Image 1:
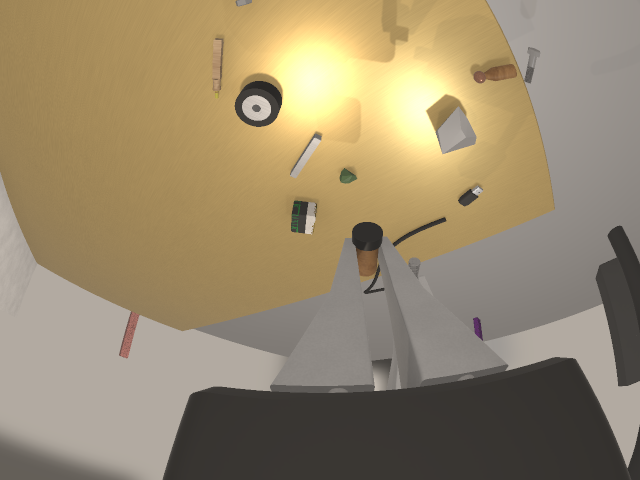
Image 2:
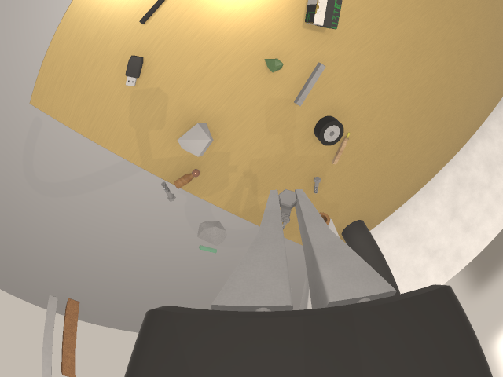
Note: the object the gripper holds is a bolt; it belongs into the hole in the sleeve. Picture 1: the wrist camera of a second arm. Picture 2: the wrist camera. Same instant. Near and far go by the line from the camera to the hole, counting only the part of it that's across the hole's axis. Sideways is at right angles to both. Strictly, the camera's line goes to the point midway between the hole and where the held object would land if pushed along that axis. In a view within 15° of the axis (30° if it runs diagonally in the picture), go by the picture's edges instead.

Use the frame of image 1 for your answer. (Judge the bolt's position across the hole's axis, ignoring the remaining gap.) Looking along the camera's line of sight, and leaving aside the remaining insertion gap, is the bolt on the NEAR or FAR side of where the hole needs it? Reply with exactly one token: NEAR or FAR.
FAR
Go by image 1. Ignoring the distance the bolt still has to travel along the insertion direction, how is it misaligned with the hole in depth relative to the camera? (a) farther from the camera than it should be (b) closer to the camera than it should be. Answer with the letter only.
a
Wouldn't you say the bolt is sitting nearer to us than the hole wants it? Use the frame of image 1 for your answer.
No
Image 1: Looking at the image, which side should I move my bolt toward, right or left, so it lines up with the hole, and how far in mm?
Left, 30.1 mm
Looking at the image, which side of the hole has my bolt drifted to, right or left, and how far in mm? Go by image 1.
Right, 30.1 mm
